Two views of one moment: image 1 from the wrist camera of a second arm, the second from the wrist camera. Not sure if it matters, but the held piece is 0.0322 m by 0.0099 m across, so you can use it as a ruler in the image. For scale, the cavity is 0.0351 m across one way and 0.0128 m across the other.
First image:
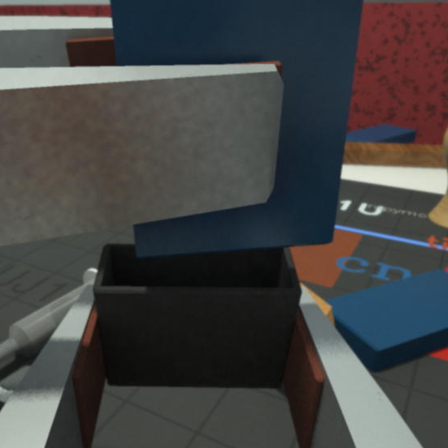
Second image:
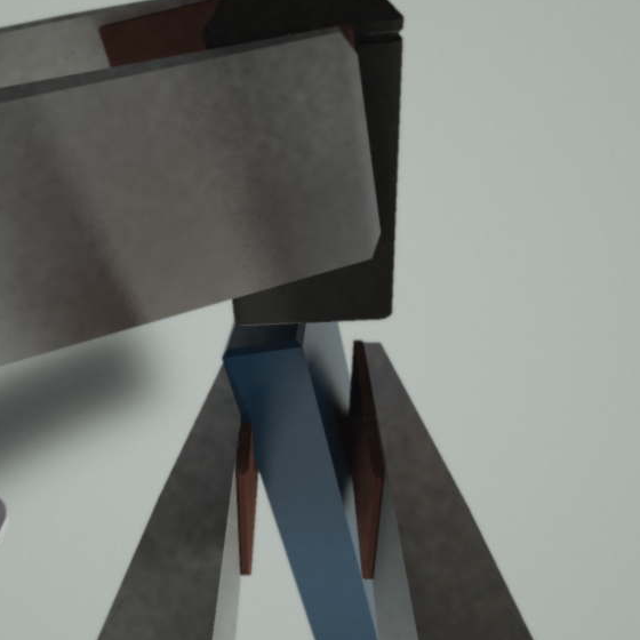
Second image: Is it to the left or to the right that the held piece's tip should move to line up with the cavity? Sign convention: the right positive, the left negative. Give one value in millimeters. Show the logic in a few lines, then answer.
Tip at (275, 283), cavity at (307, 240)
Gap along the axis ≈ 8.8 mm
Pushed straight in, it lands at (271, 224)
Its miss has a component of 35.3 px to the left
Scale that way ≈ 7.96 px/mm
Offset = 35.3 / 7.96 = 4.4 mm
=> 4.4

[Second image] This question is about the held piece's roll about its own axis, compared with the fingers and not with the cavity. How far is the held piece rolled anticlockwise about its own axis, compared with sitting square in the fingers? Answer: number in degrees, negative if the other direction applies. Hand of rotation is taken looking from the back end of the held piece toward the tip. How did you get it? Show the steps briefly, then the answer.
Across its tip, its midline runs from (246, 288) to (305, 279)
Square in the fingers, that would run from (245, 290) to (305, 277)
So it's rolled about 5° anticlockwise
=> 5

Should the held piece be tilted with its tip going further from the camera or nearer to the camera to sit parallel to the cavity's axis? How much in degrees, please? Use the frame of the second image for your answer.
nearer, 3 degrees

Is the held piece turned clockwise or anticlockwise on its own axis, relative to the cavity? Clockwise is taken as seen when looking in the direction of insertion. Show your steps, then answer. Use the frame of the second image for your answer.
Across its tip, its midline runs from (246, 288) to (305, 279)
Matched to the cavity, that would run from (245, 290) to (305, 277)
So it's rolled about 6° anticlockwise
=> anticlockwise

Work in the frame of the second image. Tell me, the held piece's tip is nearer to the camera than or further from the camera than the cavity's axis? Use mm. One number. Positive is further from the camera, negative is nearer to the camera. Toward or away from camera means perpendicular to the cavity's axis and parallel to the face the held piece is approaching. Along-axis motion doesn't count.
5.6
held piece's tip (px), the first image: (229, 241)
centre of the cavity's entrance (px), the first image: (196, 266)
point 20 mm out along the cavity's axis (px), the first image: (199, 169)
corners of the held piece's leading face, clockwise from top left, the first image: (140, 238), (310, 225), (326, 244), (141, 258)
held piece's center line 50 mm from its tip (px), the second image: (342, 536)
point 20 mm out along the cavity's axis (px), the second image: (312, 372)
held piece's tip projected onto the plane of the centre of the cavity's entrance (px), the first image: (226, 280)

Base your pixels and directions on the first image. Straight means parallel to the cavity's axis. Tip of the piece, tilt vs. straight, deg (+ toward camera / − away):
10°

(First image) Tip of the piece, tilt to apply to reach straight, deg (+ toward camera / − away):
-10°

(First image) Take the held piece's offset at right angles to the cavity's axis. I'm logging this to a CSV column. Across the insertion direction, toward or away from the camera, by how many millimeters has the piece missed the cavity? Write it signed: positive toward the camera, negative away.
4.1

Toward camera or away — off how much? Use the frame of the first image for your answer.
4.1 mm toward the camera.
